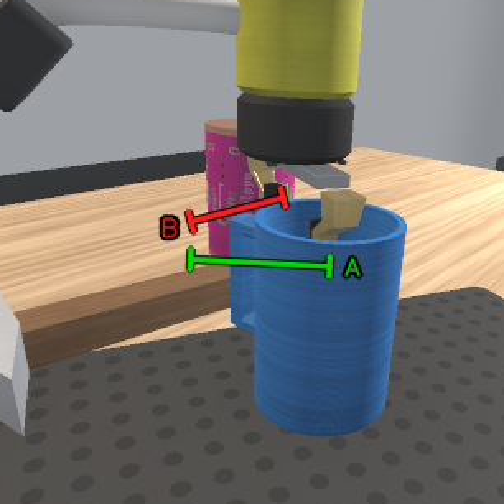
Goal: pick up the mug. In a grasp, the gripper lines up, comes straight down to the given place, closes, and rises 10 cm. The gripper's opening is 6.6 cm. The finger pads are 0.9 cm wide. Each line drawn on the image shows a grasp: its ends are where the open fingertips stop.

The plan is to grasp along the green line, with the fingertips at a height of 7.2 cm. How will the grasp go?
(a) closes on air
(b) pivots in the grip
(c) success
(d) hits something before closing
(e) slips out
c
